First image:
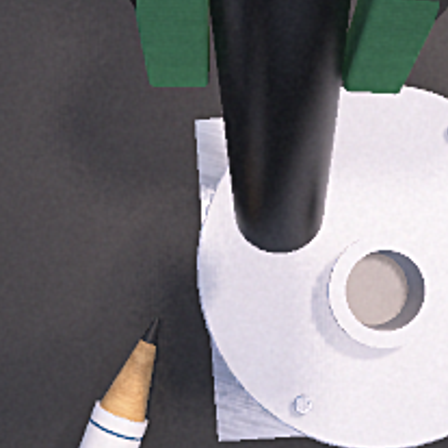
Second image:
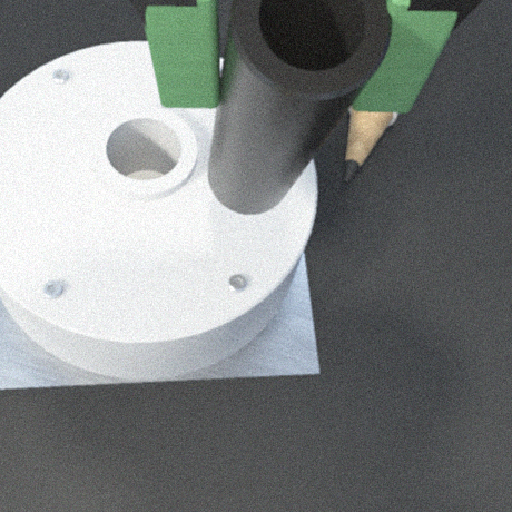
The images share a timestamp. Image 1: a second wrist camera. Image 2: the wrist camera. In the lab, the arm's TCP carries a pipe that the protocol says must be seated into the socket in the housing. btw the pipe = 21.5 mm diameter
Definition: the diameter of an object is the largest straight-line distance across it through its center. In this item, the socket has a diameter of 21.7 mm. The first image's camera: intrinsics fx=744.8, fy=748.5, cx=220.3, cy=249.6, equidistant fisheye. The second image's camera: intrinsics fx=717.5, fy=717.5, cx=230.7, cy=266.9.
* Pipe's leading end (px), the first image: (279, 211)
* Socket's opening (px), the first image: (385, 290)
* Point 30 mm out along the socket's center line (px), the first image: (404, 293)
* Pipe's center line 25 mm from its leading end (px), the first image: (279, 161)
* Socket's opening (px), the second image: (143, 148)
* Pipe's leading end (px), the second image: (249, 173)
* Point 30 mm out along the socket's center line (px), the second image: (140, 78)
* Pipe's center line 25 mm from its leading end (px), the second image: (260, 147)
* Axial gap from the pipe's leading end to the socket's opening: 19.0 mm
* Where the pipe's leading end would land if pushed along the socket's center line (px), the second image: (242, 210)
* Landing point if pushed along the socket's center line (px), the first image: (279, 218)
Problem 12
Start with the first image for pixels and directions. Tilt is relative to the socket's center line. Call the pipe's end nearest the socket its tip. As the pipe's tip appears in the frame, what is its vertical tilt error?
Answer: Tip tilted down
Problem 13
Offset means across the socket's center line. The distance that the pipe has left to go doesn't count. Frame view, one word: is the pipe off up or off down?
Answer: up
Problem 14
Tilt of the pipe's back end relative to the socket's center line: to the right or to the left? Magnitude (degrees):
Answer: 0 degrees
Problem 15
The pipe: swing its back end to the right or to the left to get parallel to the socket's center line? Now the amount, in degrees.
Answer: 0 degrees
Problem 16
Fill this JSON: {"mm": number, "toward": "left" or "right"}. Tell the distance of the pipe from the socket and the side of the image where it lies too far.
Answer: {"mm": 28.2, "toward": "left"}
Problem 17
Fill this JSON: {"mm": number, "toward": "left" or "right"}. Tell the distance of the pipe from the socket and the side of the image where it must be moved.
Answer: {"mm": 28.2, "toward": "right"}
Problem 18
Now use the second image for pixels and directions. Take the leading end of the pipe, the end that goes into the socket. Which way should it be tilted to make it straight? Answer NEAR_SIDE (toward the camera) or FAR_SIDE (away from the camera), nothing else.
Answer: NEAR_SIDE
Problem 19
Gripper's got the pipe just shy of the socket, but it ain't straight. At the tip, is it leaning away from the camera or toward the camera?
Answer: Away
